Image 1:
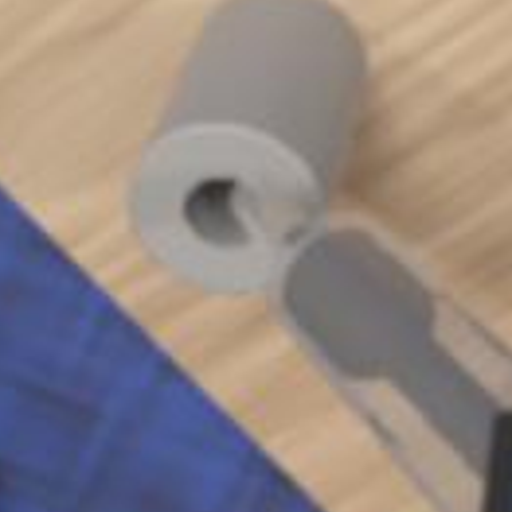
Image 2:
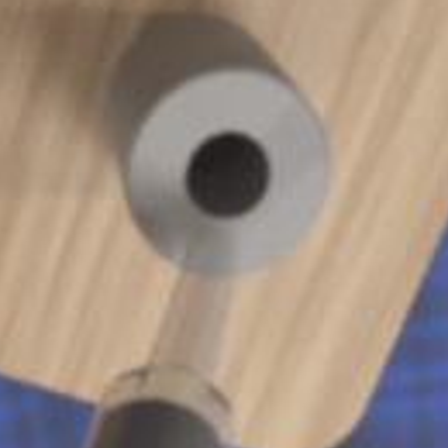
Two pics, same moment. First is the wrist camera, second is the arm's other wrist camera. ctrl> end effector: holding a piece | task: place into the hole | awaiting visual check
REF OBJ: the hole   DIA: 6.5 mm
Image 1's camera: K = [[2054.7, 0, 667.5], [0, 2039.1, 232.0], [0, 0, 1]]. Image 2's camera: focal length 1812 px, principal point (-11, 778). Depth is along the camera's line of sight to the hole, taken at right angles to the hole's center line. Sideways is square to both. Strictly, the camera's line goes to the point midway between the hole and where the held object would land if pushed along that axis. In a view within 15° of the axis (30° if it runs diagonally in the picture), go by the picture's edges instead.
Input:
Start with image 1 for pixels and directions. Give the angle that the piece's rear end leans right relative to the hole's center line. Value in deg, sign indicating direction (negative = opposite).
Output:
+20
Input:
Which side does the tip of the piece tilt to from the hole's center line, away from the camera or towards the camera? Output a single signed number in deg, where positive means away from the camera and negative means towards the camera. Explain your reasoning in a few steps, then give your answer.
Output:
Tip at (256, 198)
30 mm back along its center line: (382, 328)
If it were straight, that would be at (176, 423)
The difference has a component of 123.4 px towards the camera
At about 12.56 px/mm, that's 123.4 / 12.56 = 9.8 mm
Its rear end leans asin(9.8 / 30) = 19° that way, so its tip points away from the camera
Final answer: +19
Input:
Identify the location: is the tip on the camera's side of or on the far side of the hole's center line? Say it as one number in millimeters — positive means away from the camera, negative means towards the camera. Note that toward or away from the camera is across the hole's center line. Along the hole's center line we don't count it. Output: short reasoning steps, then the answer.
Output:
Image 1: tip at (256, 198), hole at (224, 213)
Image 2: tip at (217, 245), hole at (227, 175)
Let g be the gap along the axis, d the offset away from image 1's camera, and s the offset to the right in image 1
s ≈ 1.9 mm
In image 1 it looks -1.9 mm out along the axis: 0.53 g + 0.85 d - 0.01 s = -1.9
In image 2 it looks 4.0 mm out along the axis: 0.24 g - 0.93 d - 0.28 s = 4.0
Solving: g = 3.0 mm, d = -4.1 mm
Final answer: -4.1
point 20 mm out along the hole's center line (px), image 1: (172, 351)
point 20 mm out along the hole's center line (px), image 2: (262, 241)
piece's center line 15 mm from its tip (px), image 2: (178, 378)
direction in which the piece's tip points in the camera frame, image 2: [0.25, -0.79, 0.56]
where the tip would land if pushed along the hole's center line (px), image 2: (212, 235)
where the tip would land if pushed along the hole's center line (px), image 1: (263, 179)
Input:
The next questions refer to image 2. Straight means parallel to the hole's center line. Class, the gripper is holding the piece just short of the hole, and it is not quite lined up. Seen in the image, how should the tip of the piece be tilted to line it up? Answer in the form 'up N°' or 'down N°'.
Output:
down 24°
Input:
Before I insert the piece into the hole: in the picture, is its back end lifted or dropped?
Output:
Dropped
